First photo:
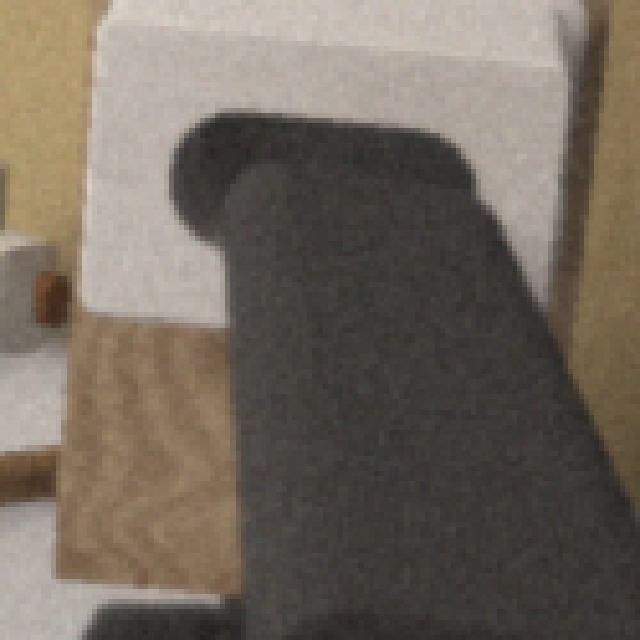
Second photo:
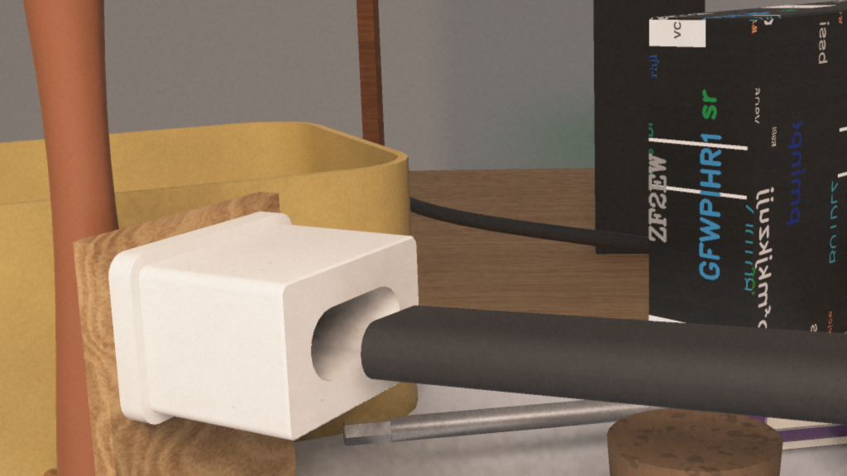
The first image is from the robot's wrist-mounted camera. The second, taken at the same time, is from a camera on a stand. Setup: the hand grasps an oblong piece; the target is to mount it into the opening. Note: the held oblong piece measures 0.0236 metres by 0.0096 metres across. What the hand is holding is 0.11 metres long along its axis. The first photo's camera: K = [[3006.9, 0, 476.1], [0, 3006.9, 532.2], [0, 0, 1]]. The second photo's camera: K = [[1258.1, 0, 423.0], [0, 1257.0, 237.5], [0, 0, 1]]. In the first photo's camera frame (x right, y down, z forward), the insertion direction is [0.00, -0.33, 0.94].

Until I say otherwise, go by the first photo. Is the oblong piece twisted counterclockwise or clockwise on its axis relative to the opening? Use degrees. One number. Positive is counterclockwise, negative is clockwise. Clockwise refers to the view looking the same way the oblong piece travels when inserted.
-5
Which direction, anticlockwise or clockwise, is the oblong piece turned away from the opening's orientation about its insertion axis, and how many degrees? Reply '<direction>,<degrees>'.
clockwise,5
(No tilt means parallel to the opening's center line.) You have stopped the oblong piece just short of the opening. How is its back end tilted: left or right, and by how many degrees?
Right, 5°
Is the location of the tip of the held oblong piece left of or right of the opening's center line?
Right
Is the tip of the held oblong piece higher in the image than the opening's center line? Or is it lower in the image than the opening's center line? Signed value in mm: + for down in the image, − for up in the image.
2.3
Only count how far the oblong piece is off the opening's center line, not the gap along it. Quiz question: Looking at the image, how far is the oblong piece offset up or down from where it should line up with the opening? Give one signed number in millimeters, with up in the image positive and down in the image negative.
-2.3 mm
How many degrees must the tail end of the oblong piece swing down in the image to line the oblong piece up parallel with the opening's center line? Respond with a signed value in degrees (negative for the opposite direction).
1
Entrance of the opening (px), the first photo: (324, 191)
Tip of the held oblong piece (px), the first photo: (364, 231)
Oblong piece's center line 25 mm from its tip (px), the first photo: (382, 304)
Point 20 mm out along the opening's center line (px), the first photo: (311, 248)
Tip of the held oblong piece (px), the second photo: (395, 341)
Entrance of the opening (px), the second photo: (357, 332)
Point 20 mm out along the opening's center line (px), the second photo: (461, 347)
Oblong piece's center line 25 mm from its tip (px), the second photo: (534, 352)
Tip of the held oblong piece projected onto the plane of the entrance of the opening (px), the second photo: (370, 337)
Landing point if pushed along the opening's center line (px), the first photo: (366, 217)
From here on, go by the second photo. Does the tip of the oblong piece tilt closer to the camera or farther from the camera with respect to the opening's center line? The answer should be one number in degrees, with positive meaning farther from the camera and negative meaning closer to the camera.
-4
